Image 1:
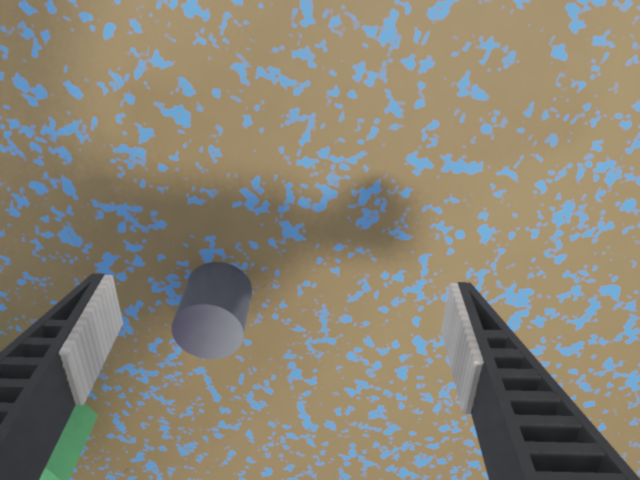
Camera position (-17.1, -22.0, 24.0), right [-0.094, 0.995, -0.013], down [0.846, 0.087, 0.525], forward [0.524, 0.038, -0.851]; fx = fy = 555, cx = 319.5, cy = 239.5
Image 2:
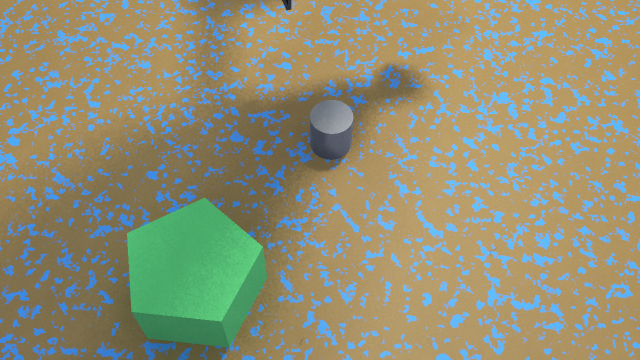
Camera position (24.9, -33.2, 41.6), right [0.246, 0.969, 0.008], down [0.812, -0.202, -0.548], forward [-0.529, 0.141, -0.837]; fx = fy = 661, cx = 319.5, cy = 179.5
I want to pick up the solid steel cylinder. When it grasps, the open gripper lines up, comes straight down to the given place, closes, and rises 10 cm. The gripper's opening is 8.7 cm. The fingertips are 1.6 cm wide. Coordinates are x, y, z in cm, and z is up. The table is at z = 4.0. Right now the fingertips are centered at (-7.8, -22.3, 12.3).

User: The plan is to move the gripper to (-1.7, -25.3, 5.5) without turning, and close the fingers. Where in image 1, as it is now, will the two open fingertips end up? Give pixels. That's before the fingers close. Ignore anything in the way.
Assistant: (113, 308) and (317, 312)

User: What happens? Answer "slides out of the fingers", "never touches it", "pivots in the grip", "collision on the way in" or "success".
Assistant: success
